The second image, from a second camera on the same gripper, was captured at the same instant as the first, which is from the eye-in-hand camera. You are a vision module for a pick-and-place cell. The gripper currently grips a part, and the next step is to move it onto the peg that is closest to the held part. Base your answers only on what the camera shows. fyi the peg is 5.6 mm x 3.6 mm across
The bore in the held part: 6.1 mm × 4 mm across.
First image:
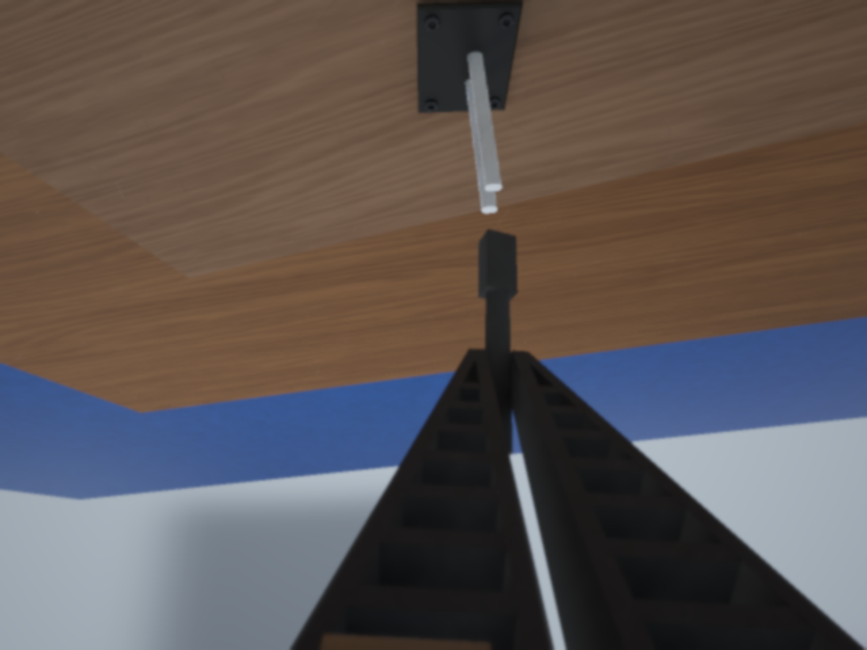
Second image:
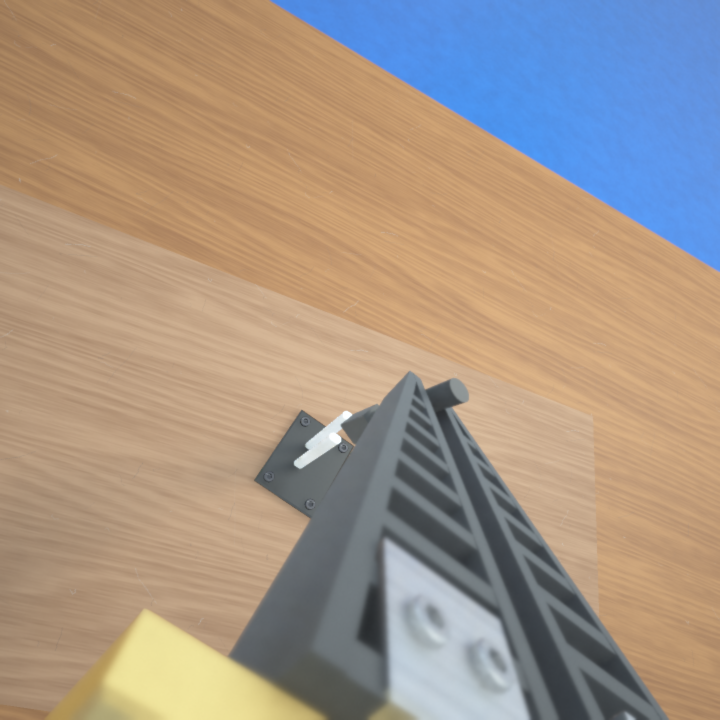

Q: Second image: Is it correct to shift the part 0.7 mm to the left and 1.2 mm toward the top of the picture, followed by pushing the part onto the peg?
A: Not yet. Swing the part's rear end 4.9° to the left and 4.4° toward the top of the picture, pivoting on its leading end. Twist it 17.8° anticlockwise, as seen from its rear end. Then make that move, and guide it straight on.
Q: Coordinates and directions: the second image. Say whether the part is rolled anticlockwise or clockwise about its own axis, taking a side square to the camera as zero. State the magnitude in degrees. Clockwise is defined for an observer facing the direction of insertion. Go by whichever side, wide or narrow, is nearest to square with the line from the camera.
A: 18.0° anticlockwise
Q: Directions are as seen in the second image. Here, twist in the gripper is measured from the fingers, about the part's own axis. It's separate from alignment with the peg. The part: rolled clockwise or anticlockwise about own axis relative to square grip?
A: Clockwise
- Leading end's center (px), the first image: (497, 238)
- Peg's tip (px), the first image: (493, 187)
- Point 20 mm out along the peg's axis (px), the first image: (500, 237)
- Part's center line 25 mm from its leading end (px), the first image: (497, 307)
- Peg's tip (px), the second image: (335, 438)
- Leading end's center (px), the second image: (353, 429)
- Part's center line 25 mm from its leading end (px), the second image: (384, 418)
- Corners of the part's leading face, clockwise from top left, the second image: (339, 425), (353, 413), (367, 433), (354, 445)
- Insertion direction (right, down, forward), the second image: [-0.36, 0.37, 0.86]
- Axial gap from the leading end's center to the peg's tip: 20.7 mm
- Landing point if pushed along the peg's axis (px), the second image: (336, 440)
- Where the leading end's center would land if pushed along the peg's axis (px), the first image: (490, 186)
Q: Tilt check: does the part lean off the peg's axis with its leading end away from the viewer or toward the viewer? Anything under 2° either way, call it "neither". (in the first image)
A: Away
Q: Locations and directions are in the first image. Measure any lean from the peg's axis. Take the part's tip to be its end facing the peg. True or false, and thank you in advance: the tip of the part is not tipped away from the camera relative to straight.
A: False
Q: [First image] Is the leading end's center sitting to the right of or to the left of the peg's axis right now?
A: Left
